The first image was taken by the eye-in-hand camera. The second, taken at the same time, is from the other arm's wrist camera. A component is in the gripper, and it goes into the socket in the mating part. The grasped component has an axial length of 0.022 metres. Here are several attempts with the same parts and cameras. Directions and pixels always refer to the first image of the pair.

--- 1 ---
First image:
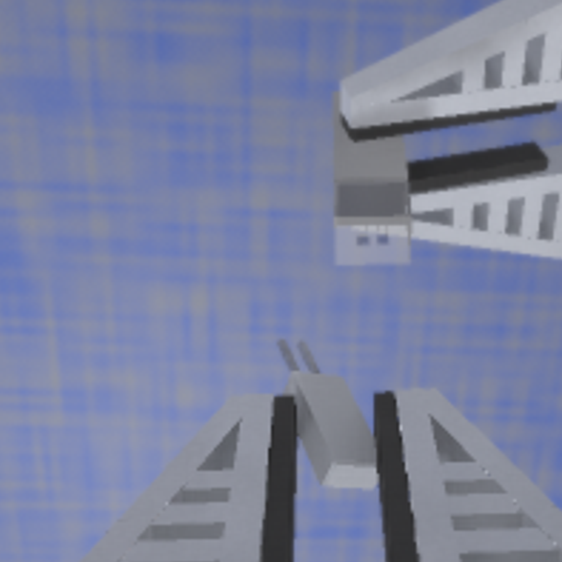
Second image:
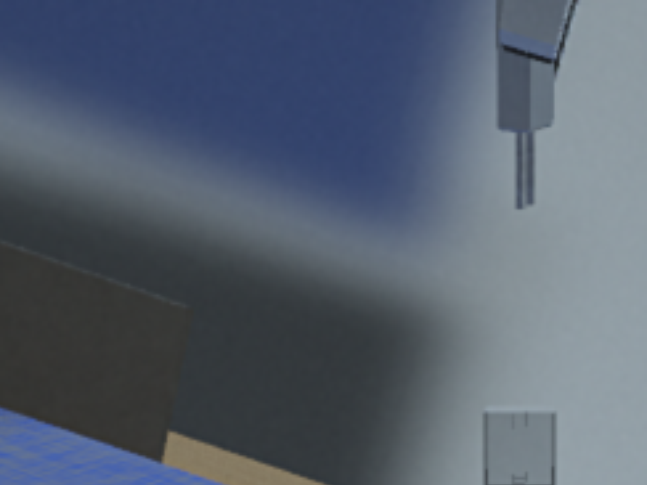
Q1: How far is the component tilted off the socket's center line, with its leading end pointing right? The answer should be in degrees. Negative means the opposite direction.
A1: -18.2
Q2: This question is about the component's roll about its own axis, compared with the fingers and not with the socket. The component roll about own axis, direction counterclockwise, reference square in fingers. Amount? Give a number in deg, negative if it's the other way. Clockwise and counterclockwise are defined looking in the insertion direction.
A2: -24.2
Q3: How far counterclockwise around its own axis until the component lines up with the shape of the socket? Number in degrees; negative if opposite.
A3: 24.3
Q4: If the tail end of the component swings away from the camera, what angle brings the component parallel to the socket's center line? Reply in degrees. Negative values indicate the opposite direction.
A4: 0.1
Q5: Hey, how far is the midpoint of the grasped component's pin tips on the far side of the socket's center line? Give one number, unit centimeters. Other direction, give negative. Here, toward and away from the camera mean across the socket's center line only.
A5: -0.05
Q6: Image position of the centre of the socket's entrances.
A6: (373, 240)

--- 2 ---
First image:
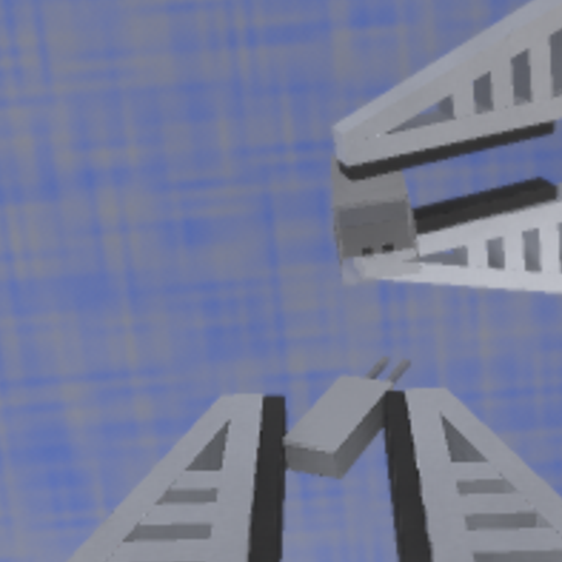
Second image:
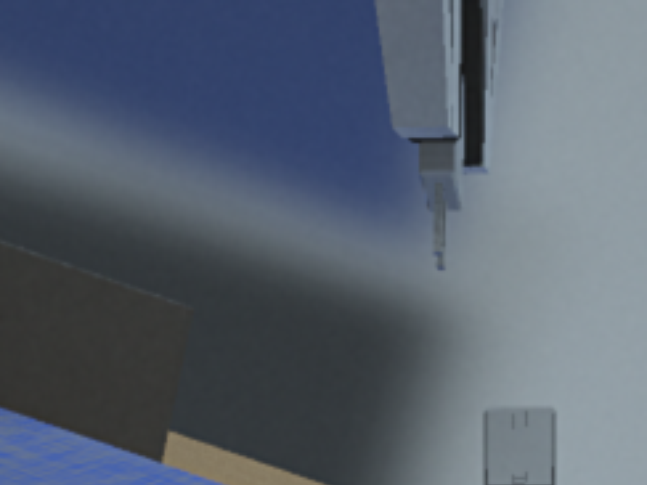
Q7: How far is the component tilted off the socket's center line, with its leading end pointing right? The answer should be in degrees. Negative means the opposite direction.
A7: 26.9
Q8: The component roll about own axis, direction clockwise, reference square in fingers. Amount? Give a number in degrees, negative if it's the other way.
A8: -4.9
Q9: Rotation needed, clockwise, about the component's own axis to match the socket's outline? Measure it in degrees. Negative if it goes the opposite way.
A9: -3.5
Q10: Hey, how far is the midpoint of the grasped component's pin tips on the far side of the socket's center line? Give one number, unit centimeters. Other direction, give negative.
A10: 0.79
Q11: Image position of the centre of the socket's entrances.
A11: (378, 251)
